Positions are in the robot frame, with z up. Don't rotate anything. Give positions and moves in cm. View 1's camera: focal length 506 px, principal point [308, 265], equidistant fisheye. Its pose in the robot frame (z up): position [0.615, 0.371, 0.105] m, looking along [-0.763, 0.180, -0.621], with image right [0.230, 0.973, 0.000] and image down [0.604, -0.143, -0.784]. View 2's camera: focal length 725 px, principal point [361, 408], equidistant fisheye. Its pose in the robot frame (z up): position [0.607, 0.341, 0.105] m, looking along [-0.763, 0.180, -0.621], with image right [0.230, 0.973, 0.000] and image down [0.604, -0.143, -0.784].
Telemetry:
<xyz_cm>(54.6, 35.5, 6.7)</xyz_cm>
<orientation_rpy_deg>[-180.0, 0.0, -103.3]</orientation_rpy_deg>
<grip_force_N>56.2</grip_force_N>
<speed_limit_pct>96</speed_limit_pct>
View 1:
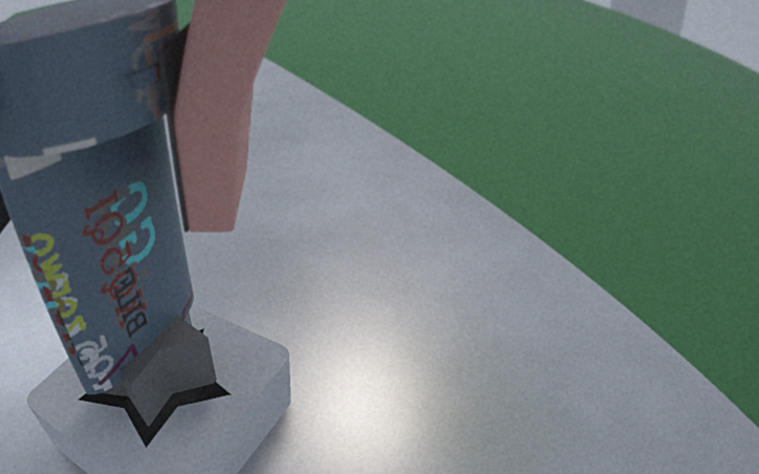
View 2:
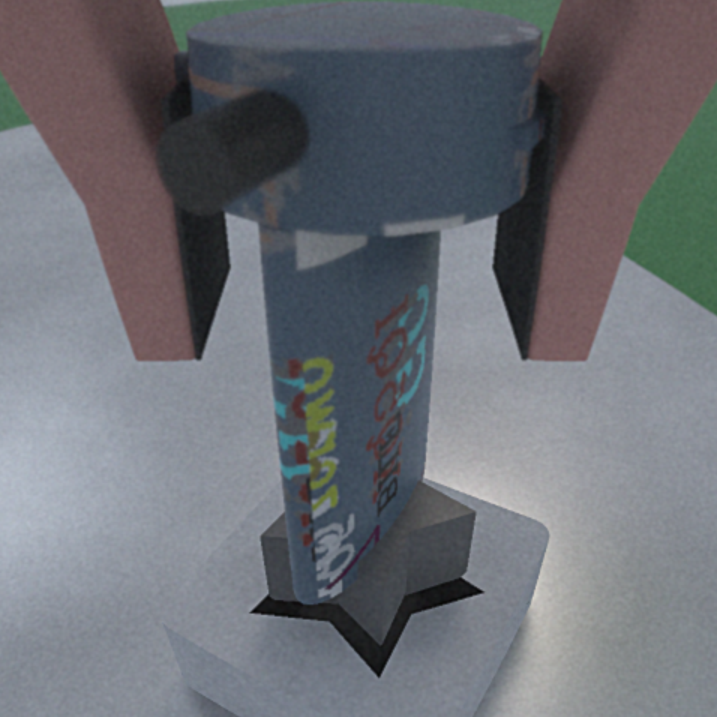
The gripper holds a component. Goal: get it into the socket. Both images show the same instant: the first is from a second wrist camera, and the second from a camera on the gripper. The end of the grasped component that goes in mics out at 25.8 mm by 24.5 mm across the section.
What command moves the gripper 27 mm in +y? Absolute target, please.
(54.6, 38.2, 6.7)

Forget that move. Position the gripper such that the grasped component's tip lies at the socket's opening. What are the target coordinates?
(54.6, 35.5, 6.6)
